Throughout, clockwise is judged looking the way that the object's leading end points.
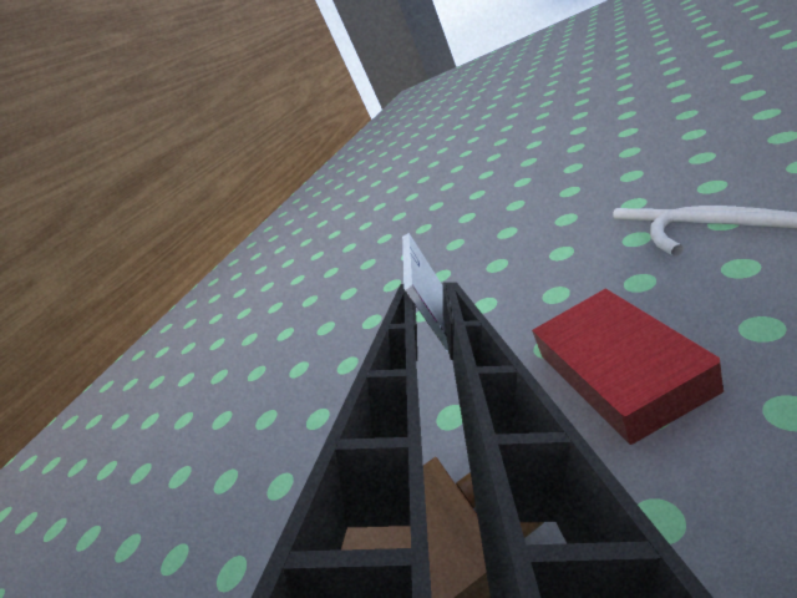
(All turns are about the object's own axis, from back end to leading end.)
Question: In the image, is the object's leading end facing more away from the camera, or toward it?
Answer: Away

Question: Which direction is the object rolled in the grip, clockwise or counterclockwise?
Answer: Counterclockwise
